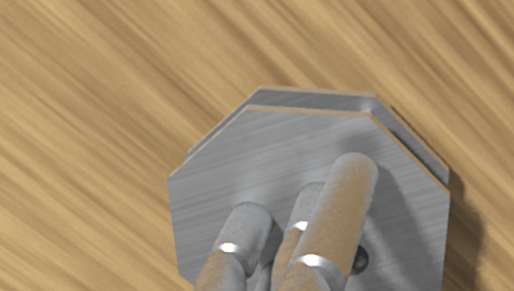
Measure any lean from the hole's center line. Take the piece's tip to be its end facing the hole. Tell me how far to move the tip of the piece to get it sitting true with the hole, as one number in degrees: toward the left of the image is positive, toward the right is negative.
4°
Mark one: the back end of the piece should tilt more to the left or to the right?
right
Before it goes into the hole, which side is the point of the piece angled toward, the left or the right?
It's angled toward the right.
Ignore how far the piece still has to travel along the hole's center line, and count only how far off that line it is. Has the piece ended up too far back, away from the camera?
No
